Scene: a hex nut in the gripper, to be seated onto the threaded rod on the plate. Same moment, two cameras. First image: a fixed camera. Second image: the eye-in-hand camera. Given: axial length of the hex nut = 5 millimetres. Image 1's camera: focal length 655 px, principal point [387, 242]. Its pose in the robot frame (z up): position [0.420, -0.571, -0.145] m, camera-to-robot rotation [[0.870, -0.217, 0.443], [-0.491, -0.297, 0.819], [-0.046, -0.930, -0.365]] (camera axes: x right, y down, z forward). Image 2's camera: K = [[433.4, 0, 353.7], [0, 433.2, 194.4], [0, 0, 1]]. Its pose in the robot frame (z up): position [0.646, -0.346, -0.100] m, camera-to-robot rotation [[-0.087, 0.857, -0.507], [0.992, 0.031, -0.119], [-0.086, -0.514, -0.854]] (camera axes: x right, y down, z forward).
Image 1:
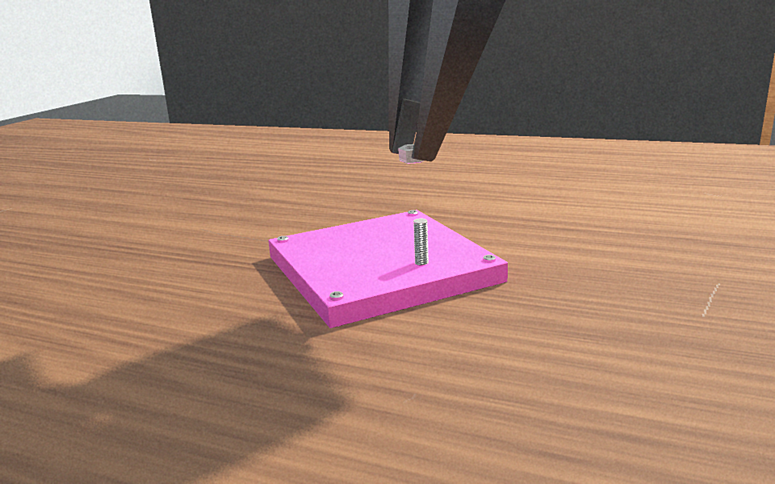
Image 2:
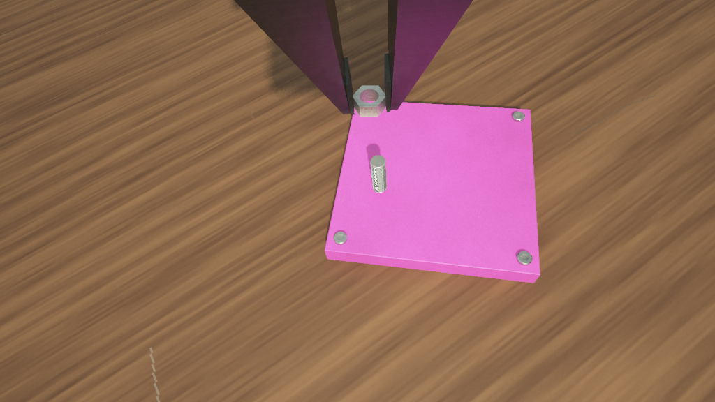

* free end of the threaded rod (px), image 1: [420, 220]
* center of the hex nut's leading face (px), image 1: [413, 160]
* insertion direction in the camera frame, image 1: [0.05, 0.93, 0.36]
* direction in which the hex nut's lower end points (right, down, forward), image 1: [0.07, 0.92, 0.38]
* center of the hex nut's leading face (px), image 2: [370, 107]
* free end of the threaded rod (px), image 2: [377, 160]
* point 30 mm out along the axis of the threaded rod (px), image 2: [374, 106]
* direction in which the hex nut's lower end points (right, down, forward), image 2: [0.09, 0.54, 0.84]
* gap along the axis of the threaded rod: 26.1 mm
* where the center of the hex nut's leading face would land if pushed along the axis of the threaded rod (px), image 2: [373, 153]
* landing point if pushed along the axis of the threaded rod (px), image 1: [415, 223]
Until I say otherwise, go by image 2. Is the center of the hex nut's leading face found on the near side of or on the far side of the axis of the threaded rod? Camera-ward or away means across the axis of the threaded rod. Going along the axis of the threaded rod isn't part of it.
far side
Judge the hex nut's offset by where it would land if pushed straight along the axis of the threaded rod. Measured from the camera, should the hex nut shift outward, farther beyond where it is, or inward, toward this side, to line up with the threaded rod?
Inward
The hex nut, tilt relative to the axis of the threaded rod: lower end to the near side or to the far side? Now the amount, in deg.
near side, 2 deg
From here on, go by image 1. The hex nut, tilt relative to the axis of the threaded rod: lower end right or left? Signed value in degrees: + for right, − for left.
2
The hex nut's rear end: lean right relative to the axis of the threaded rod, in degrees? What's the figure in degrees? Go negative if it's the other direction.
-2
